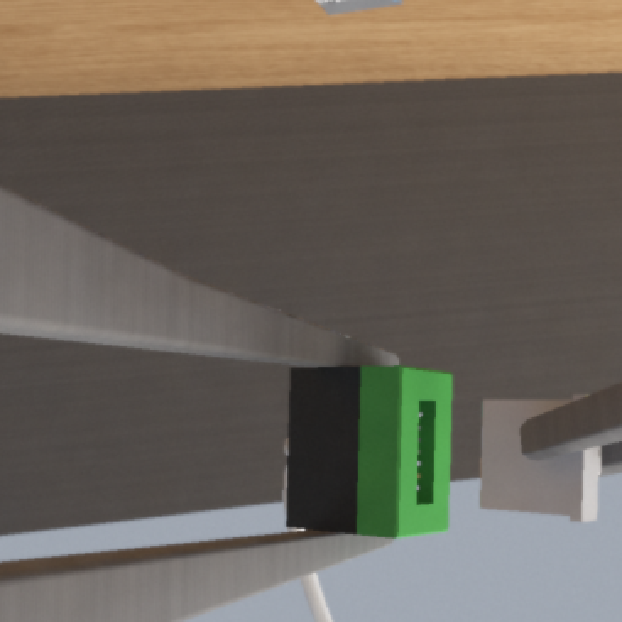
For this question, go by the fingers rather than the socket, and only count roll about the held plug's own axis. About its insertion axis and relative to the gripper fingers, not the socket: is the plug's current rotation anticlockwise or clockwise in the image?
anticlockwise
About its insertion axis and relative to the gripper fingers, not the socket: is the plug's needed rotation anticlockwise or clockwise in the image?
clockwise
